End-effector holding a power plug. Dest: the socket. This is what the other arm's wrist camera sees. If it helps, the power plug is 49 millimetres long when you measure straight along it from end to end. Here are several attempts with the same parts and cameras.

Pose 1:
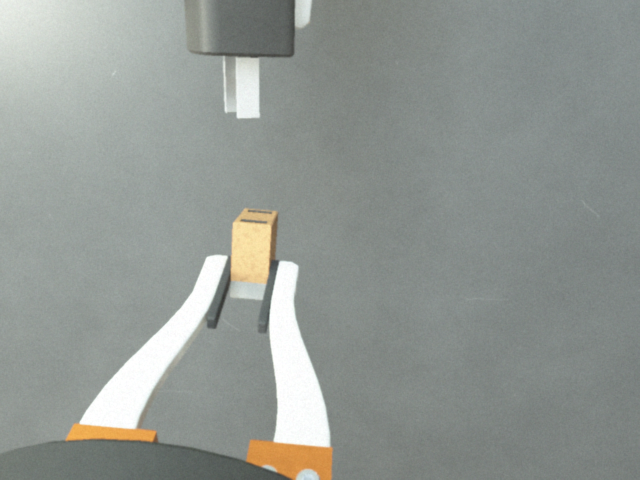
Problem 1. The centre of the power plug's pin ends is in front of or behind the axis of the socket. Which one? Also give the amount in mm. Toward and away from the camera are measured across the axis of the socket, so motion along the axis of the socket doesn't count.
behind, 7.4 mm
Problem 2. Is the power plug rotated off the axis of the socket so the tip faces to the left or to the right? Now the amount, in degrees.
right, 3 degrees
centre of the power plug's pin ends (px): (241, 115)
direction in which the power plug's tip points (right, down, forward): [-0.04, 0.92, 0.38]
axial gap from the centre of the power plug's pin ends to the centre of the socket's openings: 29.6 mm

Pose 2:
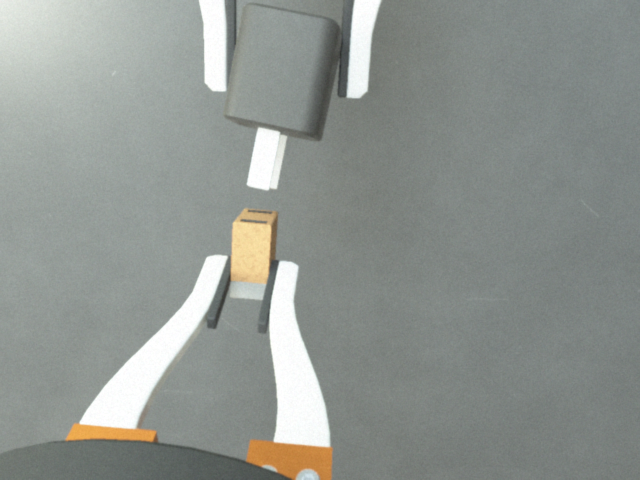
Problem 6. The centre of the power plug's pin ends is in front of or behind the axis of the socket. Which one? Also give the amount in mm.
in front, 1.0 mm
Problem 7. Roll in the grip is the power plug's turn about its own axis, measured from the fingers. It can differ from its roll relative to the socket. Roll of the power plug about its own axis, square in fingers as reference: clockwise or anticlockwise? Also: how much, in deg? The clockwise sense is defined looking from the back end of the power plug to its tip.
clockwise, 10 degrees
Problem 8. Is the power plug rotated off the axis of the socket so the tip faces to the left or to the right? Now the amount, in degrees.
left, 8 degrees
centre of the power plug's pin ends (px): (262, 187)
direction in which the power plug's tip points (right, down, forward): [-0.21, 0.97, 0.14]
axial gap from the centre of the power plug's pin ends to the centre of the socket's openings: 9.2 mm

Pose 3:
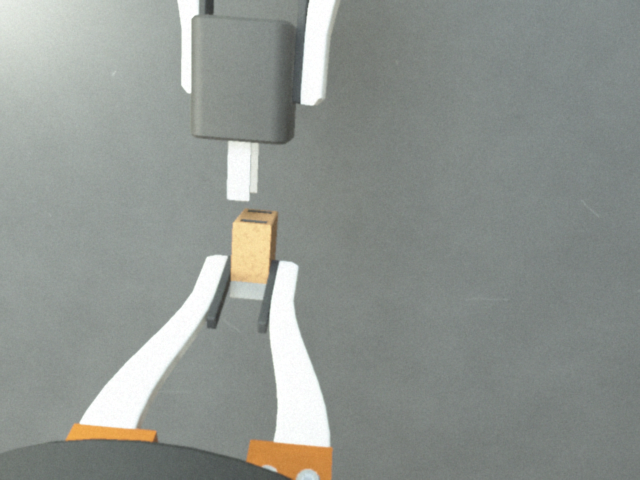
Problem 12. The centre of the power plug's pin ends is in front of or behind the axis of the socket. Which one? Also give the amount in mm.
in front, 0.2 mm
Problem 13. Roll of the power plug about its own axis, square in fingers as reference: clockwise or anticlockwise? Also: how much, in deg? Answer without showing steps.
anticlockwise, 21 degrees
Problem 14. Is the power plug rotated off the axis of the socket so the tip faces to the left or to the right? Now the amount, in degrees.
right, 1 degree
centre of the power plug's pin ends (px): (243, 196)
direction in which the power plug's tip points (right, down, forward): [-0.07, 0.96, 0.28]
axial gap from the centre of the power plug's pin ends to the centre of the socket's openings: 6.2 mm

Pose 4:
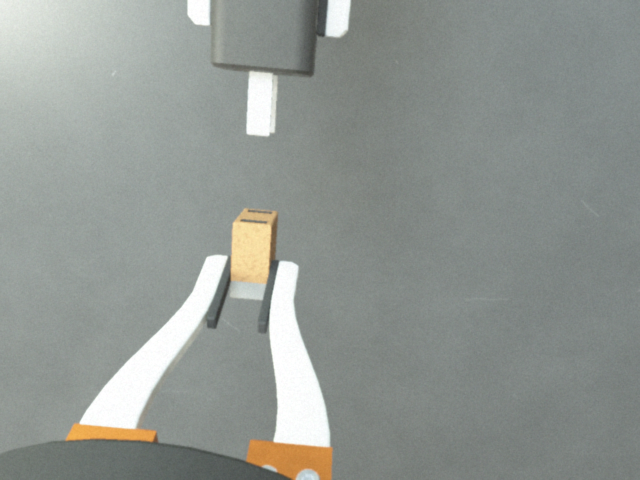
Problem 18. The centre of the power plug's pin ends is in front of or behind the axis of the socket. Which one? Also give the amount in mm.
0.0 mm
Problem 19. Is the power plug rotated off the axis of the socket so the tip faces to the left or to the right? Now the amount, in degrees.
0 degrees
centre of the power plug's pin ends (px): (261, 133)
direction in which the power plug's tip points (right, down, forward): [-0.09, 0.96, 0.28]
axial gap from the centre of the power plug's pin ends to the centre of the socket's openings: 25.2 mm

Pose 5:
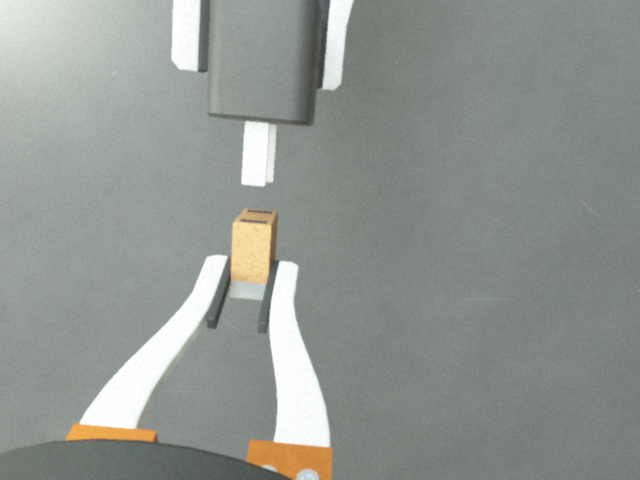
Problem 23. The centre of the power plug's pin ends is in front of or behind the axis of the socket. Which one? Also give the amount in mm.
in front, 8.0 mm
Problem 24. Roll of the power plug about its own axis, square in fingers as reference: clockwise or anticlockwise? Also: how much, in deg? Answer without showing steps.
clockwise, 31 degrees
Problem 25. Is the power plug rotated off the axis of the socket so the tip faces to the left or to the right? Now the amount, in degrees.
left, 1 degree
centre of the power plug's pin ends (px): (258, 183)
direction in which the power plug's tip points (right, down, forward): [-0.09, 0.97, 0.20]
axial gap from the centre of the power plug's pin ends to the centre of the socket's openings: 11.8 mm

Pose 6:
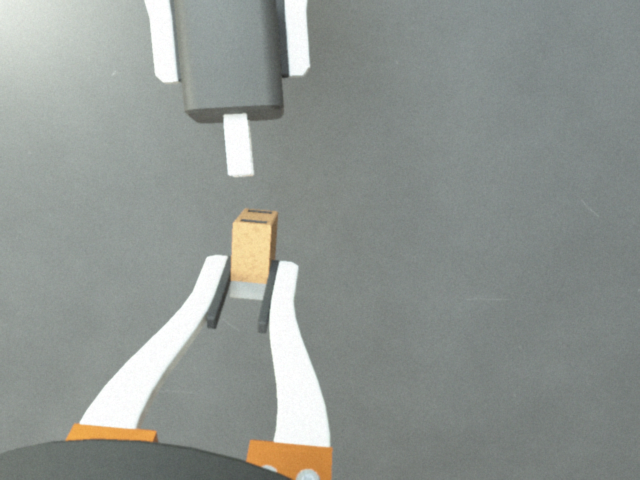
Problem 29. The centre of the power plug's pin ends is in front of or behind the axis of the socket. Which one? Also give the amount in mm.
in front, 1.8 mm
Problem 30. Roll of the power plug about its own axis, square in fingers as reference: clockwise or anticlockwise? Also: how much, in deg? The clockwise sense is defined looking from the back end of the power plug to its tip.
0 degrees
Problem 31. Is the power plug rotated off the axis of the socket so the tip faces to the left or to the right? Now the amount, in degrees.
right, 7 degrees
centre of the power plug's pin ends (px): (242, 175)
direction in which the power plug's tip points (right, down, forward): [0.07, 0.99, 0.10]
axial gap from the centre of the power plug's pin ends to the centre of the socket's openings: 12.7 mm

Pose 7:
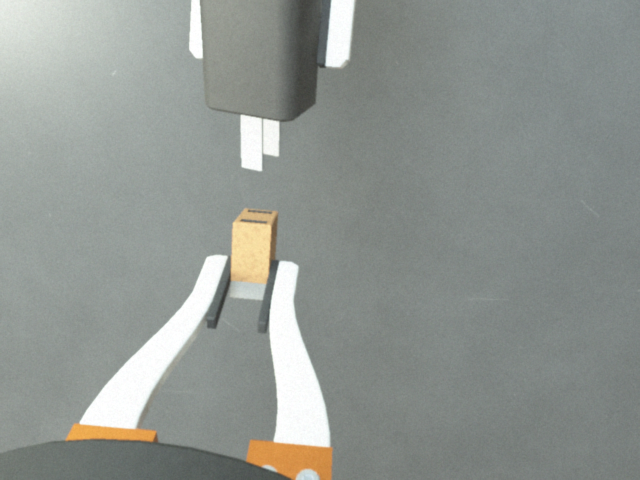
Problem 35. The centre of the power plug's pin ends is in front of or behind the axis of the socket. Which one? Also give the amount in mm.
behind, 3.5 mm
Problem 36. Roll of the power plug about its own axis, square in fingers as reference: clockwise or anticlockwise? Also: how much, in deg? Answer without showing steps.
clockwise, 7 degrees
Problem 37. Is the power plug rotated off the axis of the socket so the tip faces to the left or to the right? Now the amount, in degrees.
right, 3 degrees
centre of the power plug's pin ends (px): (261, 161)
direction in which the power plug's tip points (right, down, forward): [-0.07, 0.85, 0.52]
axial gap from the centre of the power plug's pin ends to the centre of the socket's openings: 16.5 mm

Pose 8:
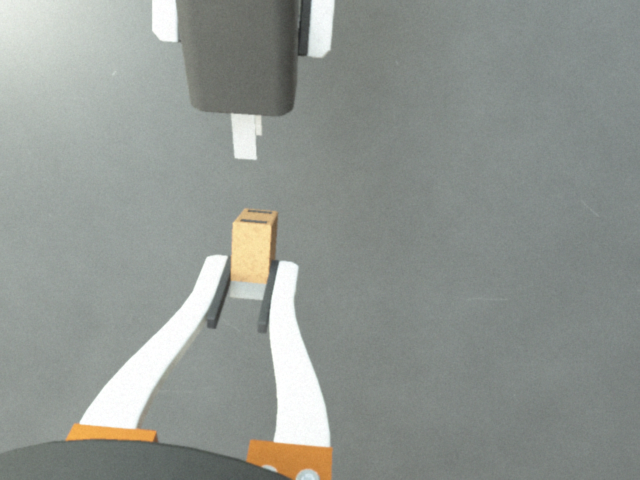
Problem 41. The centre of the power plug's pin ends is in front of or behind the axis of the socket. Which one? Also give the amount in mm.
behind, 3.6 mm
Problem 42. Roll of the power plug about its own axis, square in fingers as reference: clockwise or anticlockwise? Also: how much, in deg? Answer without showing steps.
clockwise, 9 degrees
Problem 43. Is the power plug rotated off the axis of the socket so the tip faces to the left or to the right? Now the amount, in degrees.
right, 5 degrees
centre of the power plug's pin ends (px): (249, 145)
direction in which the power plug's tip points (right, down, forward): [-0.05, 0.70, 0.71]
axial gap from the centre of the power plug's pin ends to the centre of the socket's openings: 21.0 mm
